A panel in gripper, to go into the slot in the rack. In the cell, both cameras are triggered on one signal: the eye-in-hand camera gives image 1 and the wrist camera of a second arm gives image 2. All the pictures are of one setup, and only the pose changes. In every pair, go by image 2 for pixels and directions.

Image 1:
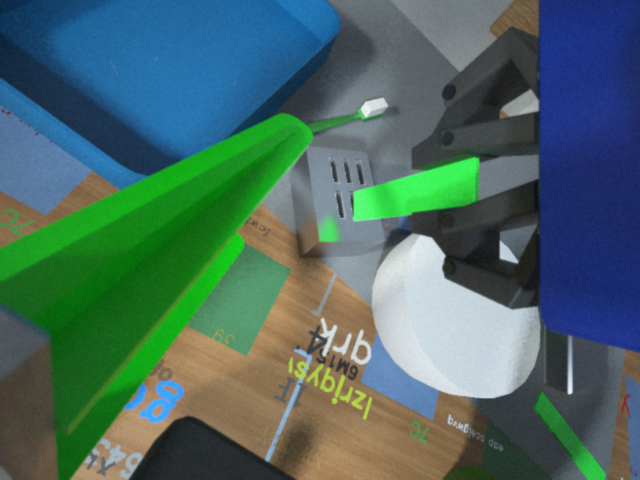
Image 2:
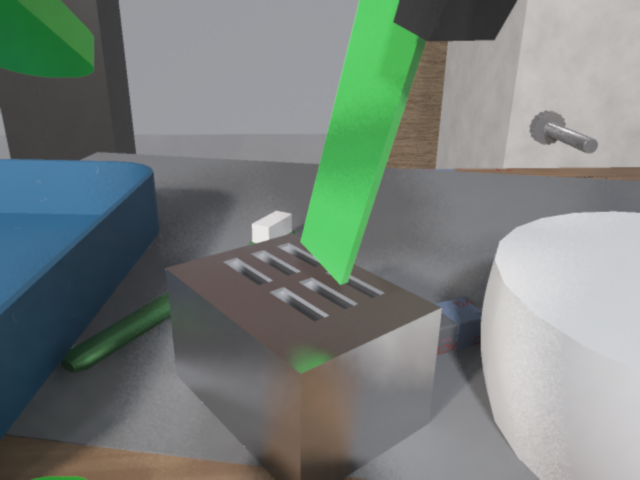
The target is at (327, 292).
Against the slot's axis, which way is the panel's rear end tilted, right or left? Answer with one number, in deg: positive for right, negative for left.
+12

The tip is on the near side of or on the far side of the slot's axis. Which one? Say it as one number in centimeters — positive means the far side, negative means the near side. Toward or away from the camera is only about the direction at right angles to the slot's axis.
-1.09

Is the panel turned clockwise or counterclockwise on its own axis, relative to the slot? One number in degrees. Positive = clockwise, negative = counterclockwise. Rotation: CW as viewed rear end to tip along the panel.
+2

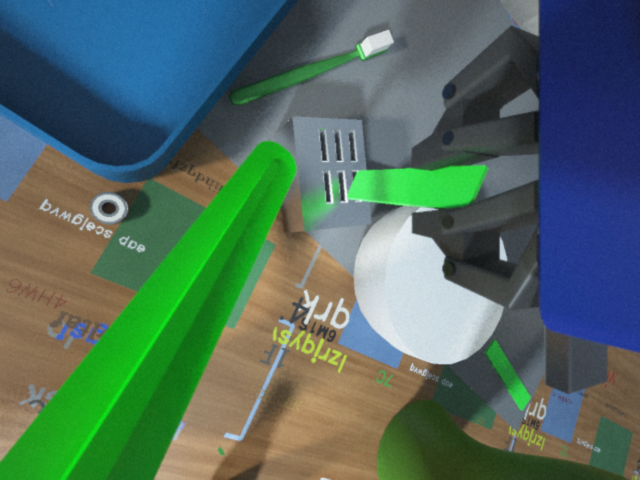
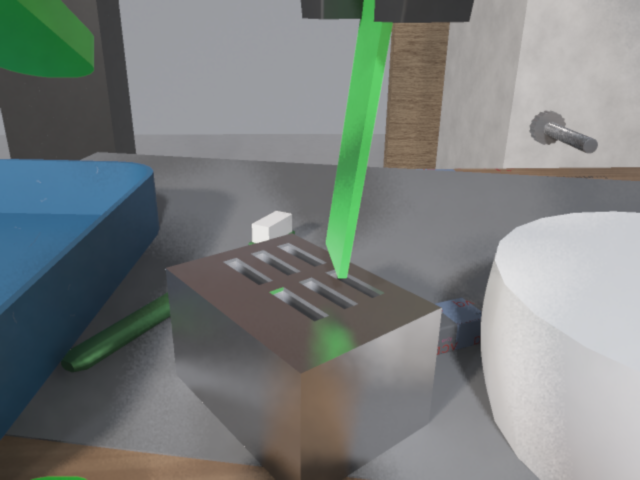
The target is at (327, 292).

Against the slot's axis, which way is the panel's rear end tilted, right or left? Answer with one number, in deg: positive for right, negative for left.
+7

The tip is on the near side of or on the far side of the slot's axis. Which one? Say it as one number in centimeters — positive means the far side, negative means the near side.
+0.08

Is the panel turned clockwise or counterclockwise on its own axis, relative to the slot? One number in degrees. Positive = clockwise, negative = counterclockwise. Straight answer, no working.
+28
